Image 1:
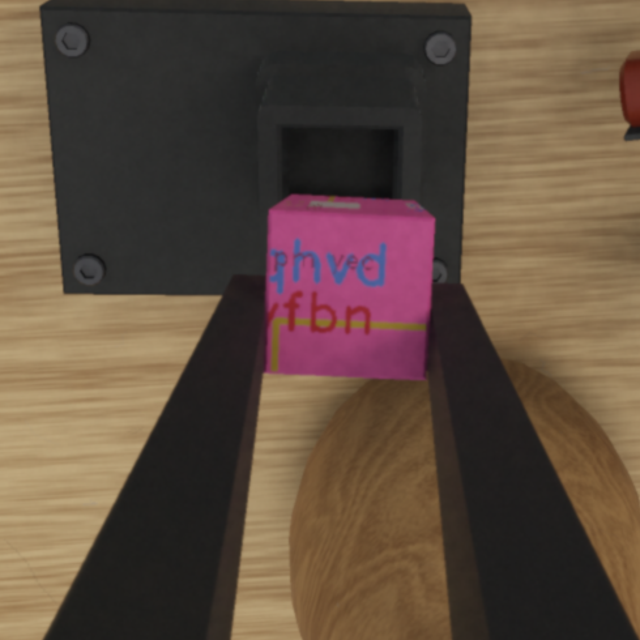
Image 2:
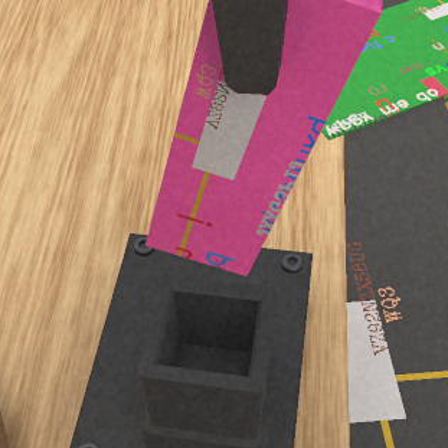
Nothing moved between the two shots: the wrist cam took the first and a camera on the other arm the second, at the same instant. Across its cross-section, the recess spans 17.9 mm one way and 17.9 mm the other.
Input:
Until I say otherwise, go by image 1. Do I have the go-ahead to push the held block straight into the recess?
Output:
No. Swing the held block's back end 14 degrees away from the camera, pivoting on its tip. Turn it 2 degrees counterclockwise, as seen from its back end. Move the held block 1.7 mm left. Then push it straight in.

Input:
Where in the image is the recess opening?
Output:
[339, 186]

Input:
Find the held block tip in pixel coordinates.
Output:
[350, 258]

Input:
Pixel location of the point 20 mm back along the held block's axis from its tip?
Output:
[349, 272]

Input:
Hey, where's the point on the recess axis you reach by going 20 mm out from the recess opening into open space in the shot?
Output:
[338, 225]

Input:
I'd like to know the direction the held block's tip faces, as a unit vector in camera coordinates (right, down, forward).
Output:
[-0.06, -0.14, 0.99]

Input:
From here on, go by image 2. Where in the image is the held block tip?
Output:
[205, 222]

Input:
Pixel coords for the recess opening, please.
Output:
[209, 330]

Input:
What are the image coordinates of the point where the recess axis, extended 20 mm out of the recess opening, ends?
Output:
[208, 268]

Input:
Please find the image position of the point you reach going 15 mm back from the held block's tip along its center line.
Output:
[231, 153]

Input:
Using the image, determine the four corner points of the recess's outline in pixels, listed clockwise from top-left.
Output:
[173, 288], [259, 299], [248, 374], [157, 362]

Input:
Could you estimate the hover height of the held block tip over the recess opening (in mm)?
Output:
33.8

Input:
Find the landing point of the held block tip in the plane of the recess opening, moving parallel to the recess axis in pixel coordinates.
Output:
[207, 337]

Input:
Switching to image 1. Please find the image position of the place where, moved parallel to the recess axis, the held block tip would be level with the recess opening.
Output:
[351, 187]
